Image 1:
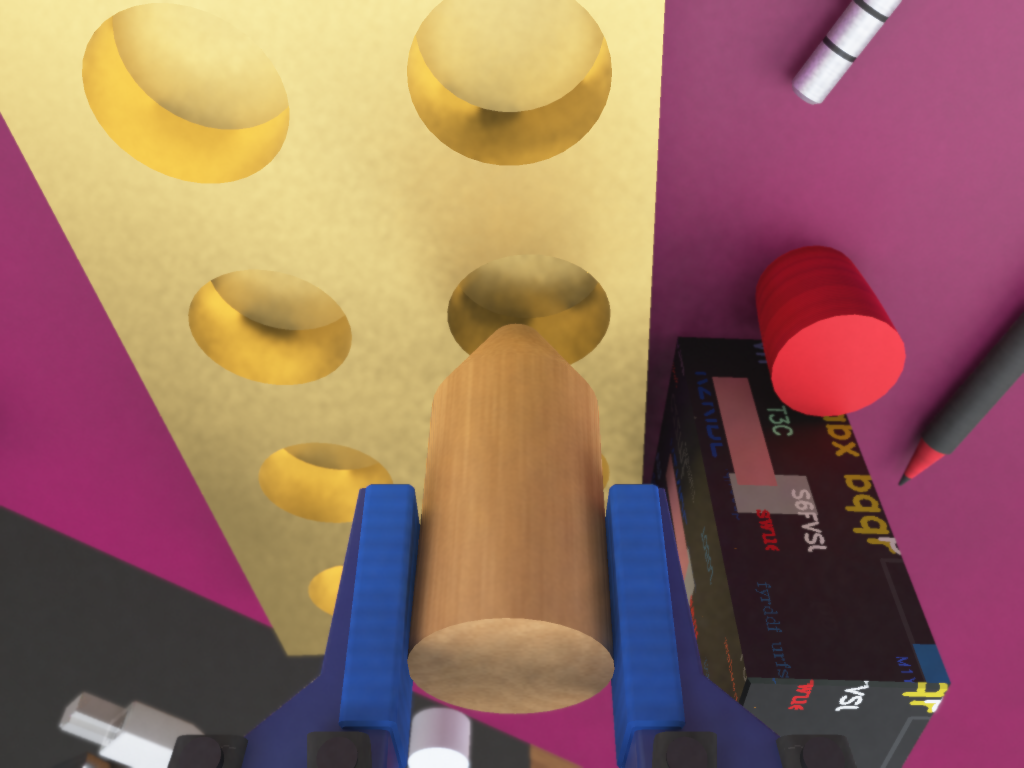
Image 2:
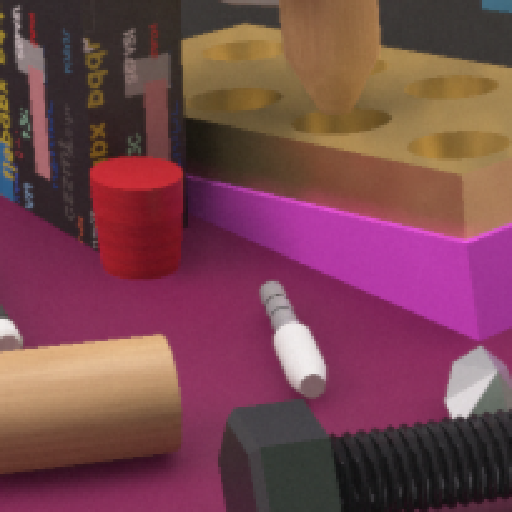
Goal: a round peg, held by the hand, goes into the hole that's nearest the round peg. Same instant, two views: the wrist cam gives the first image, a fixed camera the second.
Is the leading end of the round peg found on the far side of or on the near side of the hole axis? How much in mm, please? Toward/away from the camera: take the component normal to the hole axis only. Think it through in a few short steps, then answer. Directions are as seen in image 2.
Image 2: tip at [336, 111], hole at [341, 121]
Image 1: tip at [516, 342], hole at [528, 317]
Let g be the gap along the axis, d the offset away from image 2's camera, and s the offset to the right in image 2
s ≈ -1.1 mm
In image 2 it looks 2.7 mm out along the axis: 0.97 g + 0.24 d = 2.7
In image 1 it looks -2.2 mm across the axis (right is positive): -0.64 d - 0.76 s = -2.2
Solving: g = 1.6 mm, d = 4.7 mm
So: Far side, 4.7 mm

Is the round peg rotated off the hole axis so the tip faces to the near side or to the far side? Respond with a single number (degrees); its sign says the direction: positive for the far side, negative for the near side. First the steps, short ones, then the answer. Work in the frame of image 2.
If it were straight, the round peg would be seen about 76° from end-on
It's seen about 76° from end-on
Its tail end leans 76 - 76 = 0°
So: 0
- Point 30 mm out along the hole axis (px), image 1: [531, 458]
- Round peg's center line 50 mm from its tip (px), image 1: [511, 603]
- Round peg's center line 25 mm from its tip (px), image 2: [329, 18]
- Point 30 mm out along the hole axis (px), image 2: [331, 8]
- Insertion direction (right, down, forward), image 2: [0.04, 0.87, 0.49]
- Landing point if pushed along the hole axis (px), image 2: [337, 117]
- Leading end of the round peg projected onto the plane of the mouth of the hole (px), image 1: [516, 335]

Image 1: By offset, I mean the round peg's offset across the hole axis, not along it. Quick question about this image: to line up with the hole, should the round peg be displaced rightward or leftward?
It should be displaced rightward.

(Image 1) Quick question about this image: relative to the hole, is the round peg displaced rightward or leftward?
It's displaced leftward.
